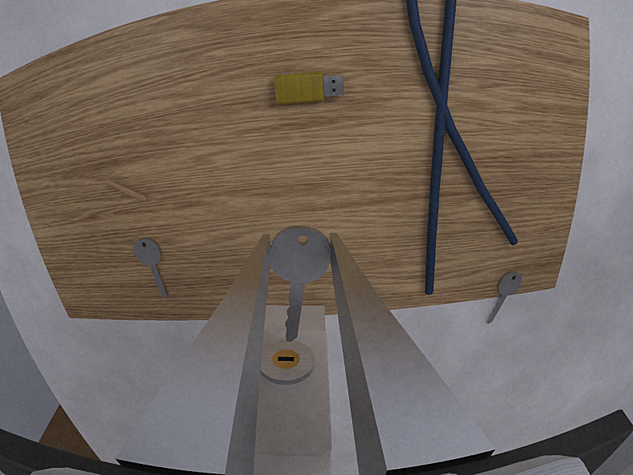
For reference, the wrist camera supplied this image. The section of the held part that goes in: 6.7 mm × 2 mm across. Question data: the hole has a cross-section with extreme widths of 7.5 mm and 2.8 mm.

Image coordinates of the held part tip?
(288, 340)
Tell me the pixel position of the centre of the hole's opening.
(285, 359)
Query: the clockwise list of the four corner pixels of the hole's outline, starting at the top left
(278, 356), (294, 357), (293, 361), (277, 360)
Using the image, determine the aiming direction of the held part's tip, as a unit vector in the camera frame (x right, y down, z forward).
[-0.14, 0.90, 0.42]
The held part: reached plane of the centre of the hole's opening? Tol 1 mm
No
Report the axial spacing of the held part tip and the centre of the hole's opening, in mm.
12 mm
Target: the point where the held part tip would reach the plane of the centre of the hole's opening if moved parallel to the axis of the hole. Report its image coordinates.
(289, 359)
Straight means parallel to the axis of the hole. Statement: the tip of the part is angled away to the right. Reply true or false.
false
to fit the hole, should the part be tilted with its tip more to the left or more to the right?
right
